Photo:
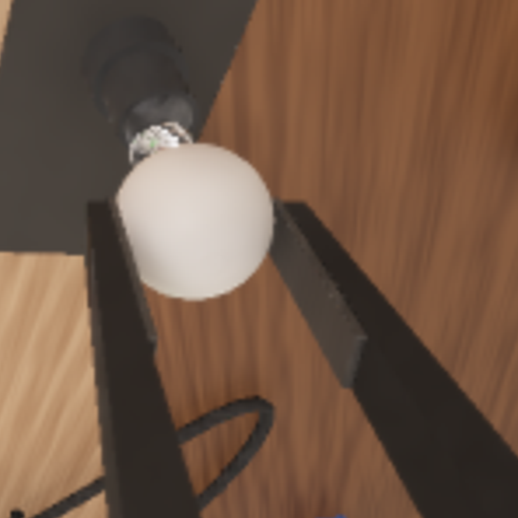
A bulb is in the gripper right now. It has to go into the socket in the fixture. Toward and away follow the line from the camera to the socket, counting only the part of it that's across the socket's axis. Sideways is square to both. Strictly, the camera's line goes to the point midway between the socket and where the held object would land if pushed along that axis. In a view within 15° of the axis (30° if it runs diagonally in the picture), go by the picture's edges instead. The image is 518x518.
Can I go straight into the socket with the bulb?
No. Tilt the bulb's rear end 14 deg further from the camera, pivoting on its leading end. Shift the bulb 1.7 mm to the right and 1.8 mm nearer to the camera. Then push it straight in.
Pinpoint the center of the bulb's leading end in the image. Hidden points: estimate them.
[160, 148]
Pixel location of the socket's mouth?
[158, 123]
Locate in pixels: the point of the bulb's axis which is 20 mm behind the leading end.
[182, 200]
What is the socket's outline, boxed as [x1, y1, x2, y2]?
[124, 94, 192, 150]
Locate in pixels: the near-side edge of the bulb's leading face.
[148, 123]
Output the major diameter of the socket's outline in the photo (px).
71 px
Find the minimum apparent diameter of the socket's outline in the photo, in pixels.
52 px
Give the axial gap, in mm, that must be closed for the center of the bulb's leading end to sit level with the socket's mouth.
4.7 mm
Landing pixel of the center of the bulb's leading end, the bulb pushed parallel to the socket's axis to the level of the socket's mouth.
[153, 133]
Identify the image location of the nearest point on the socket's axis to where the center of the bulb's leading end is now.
[165, 138]
